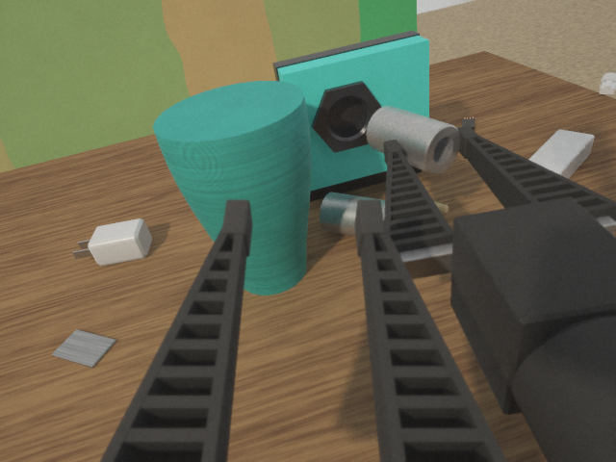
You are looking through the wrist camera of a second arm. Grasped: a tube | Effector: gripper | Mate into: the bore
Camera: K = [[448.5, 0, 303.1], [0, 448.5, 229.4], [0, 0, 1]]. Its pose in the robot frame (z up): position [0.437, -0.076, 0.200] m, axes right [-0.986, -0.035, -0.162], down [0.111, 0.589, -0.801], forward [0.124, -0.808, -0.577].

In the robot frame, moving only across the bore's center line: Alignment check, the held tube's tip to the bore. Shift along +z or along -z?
-z
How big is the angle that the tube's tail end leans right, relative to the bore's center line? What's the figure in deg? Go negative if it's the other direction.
20
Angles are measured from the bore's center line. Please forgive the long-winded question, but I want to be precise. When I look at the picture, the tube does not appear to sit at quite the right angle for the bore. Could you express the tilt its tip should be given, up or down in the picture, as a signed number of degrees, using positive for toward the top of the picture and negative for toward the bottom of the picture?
+3°
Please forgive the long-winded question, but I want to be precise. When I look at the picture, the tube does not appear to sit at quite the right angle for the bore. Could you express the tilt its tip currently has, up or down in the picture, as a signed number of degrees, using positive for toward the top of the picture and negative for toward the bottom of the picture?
-3°
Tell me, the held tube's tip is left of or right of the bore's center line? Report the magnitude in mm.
right, 11.4 mm
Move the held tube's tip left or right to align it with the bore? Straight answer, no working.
left
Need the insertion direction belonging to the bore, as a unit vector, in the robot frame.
[0.26, -0.97, 0.00]
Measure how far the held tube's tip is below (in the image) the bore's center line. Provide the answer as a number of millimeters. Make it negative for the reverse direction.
-6.0
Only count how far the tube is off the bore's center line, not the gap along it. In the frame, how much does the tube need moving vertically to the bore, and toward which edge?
6.0 mm, toward the bottom edge
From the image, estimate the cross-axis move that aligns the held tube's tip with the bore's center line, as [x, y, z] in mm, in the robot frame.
[11.8, 3.2, -4.0]
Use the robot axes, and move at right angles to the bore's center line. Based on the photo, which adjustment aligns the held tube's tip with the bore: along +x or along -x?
+x
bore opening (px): (348, 119)
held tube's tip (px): (383, 128)
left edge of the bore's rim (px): (329, 120)
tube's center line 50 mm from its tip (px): (443, 150)
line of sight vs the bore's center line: 27°
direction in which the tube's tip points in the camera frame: [-0.55, -0.41, 0.73]
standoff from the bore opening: 37.7 mm
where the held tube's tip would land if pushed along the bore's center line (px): (364, 109)
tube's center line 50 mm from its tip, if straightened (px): (416, 160)
